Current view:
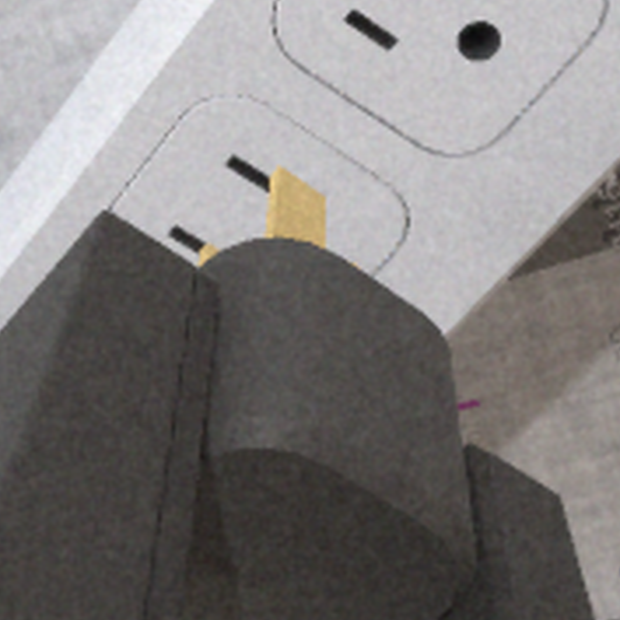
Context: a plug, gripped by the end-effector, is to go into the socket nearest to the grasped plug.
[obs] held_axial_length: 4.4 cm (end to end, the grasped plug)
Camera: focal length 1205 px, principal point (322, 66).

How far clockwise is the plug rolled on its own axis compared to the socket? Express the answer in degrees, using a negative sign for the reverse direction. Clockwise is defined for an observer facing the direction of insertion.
2
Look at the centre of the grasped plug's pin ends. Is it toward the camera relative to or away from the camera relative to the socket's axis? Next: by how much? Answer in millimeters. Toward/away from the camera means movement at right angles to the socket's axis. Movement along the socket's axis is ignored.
toward, 9.5 mm
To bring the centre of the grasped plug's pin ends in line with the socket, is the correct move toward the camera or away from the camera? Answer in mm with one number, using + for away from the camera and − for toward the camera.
9.5
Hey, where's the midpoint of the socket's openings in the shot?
(255, 229)
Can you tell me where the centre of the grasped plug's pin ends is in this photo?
(299, 247)
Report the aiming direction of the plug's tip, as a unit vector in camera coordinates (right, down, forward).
[0.01, -0.45, 0.89]
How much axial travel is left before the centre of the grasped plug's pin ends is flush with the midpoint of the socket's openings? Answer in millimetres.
17.4 mm
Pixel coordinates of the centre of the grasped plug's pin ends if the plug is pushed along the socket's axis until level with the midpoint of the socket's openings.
(301, 166)
